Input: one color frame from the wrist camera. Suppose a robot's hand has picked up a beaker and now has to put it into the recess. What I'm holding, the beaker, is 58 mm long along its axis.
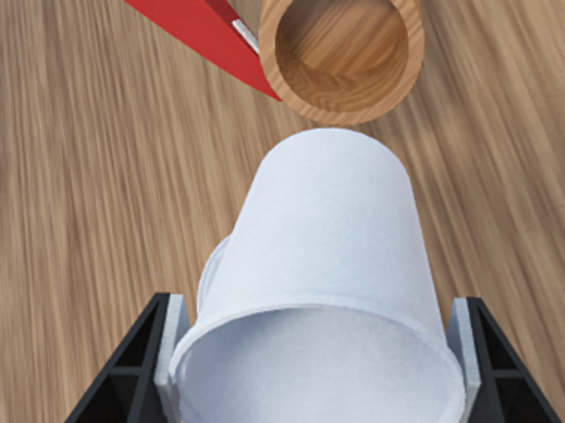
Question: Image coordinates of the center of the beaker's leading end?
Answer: [333, 198]
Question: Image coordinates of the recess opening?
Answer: [342, 51]
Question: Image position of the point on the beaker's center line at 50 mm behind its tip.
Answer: [319, 370]
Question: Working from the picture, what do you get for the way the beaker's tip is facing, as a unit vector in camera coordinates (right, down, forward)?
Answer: [0.02, -0.78, 0.63]
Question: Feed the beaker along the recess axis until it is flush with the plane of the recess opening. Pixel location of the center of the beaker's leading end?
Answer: [332, 52]
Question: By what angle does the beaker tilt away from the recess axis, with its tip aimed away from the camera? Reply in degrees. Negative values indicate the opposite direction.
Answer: 0
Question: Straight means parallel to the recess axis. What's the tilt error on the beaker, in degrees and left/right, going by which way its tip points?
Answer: 3° right
